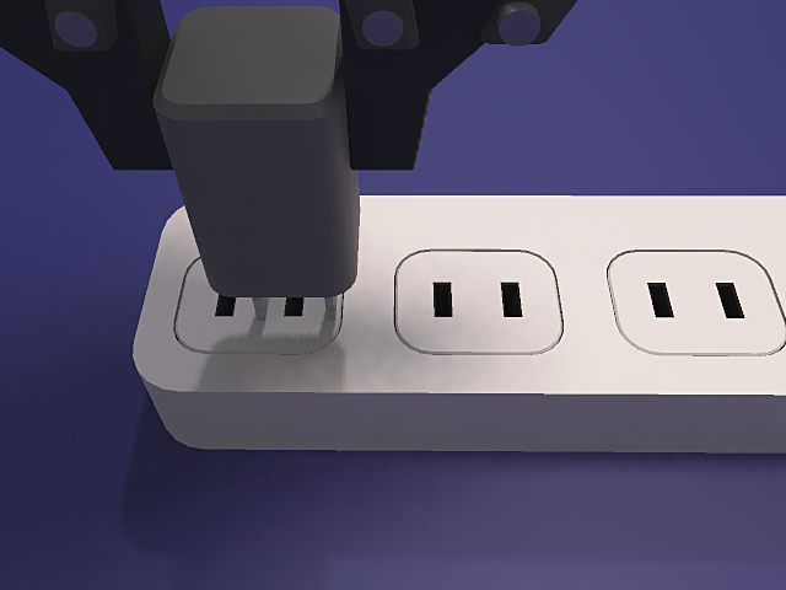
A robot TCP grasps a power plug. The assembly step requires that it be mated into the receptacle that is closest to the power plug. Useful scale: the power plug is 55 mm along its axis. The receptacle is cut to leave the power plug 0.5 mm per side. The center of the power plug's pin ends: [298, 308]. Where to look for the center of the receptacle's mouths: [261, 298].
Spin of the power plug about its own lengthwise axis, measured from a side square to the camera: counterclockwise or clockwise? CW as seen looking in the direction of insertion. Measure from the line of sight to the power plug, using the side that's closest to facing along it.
clockwise
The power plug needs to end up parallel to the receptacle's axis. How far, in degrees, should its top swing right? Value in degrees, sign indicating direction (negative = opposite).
0
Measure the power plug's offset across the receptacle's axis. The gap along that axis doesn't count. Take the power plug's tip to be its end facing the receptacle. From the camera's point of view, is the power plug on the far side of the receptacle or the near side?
The near side
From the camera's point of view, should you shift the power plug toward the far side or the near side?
The far side
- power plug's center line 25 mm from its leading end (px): [281, 213]
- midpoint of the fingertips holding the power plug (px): [267, 140]
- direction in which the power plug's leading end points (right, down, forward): [0.01, 0.61, 0.79]
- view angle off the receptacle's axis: 39°
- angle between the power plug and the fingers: 0°
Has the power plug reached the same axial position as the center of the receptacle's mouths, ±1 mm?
yes
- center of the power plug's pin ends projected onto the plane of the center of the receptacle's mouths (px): [298, 308]
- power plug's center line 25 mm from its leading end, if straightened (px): [281, 213]
